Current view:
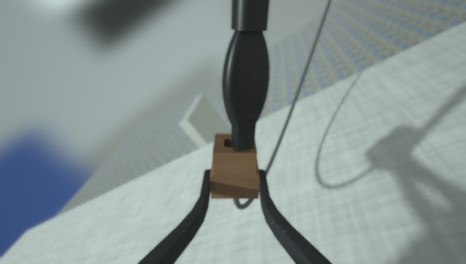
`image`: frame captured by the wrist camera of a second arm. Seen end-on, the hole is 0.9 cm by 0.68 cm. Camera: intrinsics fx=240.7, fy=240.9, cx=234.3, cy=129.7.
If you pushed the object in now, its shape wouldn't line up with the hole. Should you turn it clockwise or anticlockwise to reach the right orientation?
Turn it clockwise.
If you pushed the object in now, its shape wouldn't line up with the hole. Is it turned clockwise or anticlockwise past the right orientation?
It's turned anticlockwise past it.
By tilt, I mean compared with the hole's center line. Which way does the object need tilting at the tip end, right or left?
Right
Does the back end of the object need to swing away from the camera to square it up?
No
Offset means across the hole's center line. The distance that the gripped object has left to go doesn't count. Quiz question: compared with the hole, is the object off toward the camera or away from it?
Toward it
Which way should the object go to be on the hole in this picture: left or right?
left
